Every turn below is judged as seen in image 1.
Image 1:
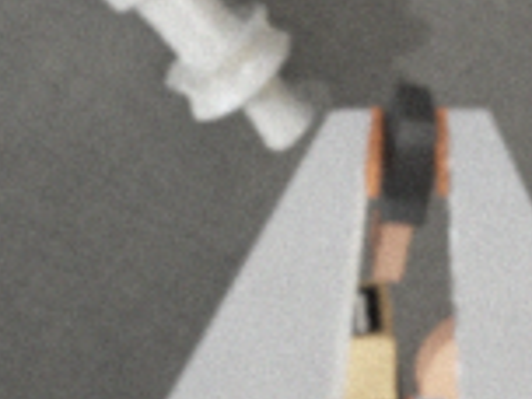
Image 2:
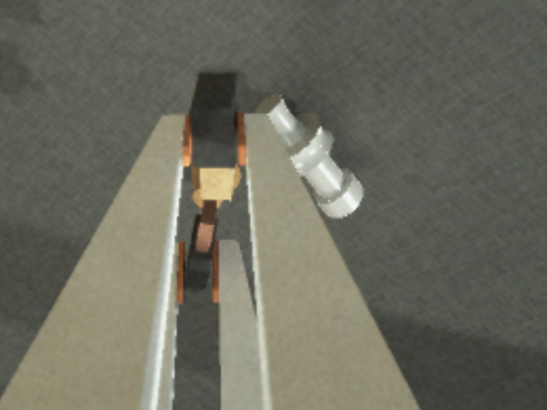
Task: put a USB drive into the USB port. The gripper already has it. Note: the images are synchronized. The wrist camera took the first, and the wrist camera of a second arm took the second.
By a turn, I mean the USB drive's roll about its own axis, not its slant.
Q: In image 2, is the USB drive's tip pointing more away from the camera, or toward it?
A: toward
